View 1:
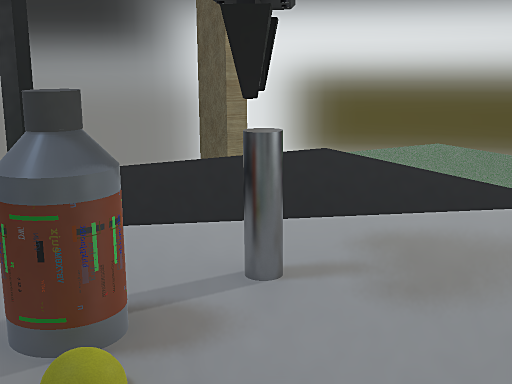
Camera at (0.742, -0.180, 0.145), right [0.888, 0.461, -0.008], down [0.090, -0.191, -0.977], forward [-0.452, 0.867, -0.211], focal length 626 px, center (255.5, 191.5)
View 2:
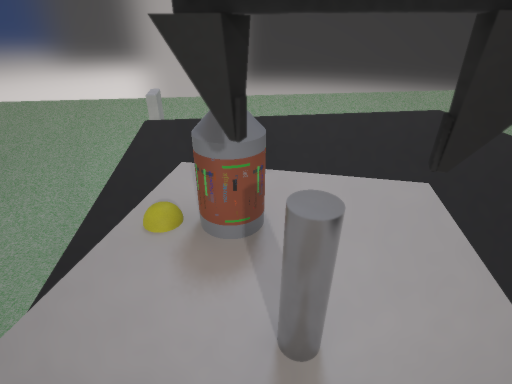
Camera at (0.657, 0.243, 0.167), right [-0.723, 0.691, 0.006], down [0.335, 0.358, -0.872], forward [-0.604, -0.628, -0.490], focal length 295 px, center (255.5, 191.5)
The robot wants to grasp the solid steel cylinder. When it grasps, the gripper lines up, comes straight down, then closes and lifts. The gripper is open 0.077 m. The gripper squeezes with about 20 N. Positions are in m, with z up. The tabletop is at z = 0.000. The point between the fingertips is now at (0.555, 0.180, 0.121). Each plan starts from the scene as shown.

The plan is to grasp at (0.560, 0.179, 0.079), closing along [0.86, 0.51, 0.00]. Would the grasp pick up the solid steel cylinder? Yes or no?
Yes

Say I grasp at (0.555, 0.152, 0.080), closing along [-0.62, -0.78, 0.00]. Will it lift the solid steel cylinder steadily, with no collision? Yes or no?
No

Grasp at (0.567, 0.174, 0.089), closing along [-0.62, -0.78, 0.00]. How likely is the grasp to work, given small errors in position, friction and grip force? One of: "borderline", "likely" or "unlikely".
borderline

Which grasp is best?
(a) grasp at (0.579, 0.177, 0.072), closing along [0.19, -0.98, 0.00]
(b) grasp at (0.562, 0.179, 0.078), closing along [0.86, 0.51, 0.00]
(b)

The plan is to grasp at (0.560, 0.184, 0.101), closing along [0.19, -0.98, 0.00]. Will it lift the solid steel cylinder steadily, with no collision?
No

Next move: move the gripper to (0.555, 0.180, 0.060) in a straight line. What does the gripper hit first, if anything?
Nothing

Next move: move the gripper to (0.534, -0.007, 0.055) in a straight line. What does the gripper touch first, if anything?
The bottle

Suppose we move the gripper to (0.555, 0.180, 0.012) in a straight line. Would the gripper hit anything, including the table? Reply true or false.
true

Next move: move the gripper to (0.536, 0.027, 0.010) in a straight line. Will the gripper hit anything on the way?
Yes

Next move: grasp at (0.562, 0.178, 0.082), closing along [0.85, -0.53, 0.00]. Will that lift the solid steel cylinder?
Yes.

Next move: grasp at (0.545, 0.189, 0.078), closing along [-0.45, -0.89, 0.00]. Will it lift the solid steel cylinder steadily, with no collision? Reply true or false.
false

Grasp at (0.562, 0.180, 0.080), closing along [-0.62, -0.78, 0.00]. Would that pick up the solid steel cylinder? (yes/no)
yes

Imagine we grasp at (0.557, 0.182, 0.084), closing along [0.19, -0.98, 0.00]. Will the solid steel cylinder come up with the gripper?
Yes

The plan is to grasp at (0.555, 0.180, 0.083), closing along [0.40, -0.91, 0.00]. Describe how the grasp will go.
It's held firmly, and lifts cleanly.
